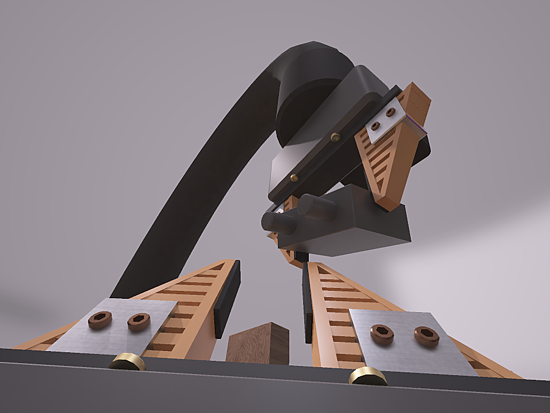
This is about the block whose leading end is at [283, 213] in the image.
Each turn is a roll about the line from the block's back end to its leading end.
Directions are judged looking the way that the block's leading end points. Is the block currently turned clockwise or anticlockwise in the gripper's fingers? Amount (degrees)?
18° anticlockwise
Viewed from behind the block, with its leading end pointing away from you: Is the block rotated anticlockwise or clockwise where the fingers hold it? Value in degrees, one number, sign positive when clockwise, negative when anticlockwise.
-18
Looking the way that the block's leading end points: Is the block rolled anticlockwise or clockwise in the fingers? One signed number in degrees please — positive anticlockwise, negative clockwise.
18
